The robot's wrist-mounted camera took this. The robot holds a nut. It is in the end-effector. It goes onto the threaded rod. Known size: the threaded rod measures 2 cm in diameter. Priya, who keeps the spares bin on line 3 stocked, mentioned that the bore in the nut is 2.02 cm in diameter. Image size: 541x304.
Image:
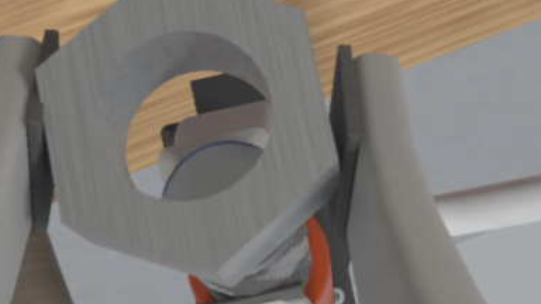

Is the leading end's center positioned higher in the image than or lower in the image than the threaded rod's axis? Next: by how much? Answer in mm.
Higher, 5.6 mm
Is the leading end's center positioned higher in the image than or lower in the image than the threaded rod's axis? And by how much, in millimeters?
Higher, 5.6 mm
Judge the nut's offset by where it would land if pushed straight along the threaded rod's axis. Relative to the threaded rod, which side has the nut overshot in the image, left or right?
Left
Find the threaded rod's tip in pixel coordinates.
(229, 207)
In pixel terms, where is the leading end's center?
(204, 146)
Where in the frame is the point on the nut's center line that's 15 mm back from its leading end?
(187, 118)
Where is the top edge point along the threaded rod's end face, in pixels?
(230, 143)
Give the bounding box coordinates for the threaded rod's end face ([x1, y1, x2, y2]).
[163, 144, 294, 273]
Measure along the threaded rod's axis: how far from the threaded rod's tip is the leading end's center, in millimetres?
Hard to tell from nearly end-on: probably 3 to 21 mm. A side view would help.
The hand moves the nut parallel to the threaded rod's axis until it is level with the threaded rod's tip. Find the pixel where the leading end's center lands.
(214, 167)
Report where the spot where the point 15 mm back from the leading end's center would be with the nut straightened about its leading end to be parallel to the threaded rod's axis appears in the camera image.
(190, 118)
